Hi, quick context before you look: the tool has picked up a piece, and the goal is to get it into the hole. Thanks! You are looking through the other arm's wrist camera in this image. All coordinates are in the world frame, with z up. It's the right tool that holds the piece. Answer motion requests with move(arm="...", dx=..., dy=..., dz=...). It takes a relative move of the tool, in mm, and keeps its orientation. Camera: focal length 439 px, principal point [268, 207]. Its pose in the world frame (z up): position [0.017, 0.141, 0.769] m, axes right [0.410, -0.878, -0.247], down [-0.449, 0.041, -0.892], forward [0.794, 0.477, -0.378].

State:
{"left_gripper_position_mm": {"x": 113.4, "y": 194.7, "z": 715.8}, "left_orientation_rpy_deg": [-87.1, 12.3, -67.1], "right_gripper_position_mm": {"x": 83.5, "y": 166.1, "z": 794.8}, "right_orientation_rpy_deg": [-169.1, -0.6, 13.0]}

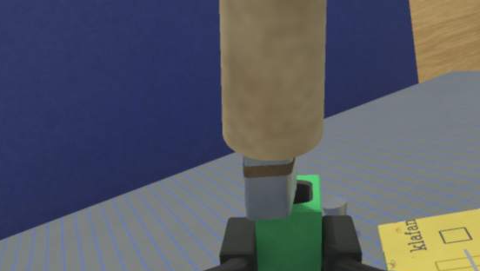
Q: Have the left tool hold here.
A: move(arm="left", dx=0.0, dy=0.0, dz=0.0)

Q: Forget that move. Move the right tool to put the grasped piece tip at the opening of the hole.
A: move(arm="right", dx=12.1, dy=1.4, dz=-3.3)
